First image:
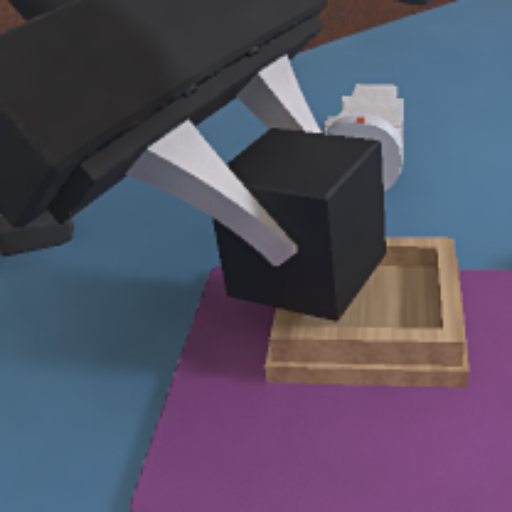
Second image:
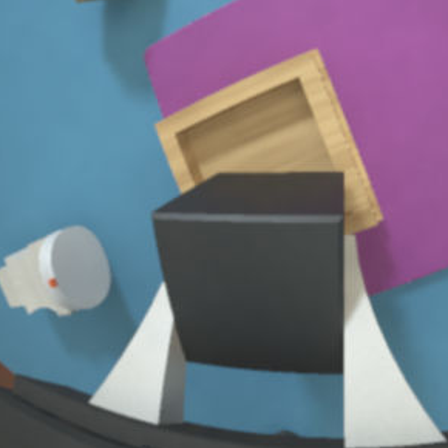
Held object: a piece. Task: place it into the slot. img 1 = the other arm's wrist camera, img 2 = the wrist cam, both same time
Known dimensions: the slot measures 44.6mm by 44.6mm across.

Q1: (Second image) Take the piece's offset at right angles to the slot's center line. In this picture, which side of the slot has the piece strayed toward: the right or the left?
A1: It has strayed toward the right.

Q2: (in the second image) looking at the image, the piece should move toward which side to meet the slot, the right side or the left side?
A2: the left side

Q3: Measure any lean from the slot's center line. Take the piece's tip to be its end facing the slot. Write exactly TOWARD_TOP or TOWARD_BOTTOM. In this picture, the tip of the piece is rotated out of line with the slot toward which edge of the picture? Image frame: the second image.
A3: TOWARD_TOP

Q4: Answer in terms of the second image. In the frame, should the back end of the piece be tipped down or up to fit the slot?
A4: up

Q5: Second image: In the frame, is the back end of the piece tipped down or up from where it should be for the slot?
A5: down

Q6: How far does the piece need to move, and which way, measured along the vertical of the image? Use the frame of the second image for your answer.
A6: 18 mm toward the top

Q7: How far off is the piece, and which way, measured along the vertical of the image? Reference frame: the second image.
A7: 18 mm toward the bottom

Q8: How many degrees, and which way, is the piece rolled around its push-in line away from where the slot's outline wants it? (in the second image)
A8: 20.8° clockwise.

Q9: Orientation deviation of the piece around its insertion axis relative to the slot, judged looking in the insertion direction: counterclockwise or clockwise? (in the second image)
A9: clockwise

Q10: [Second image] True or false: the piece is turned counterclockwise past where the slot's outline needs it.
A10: False
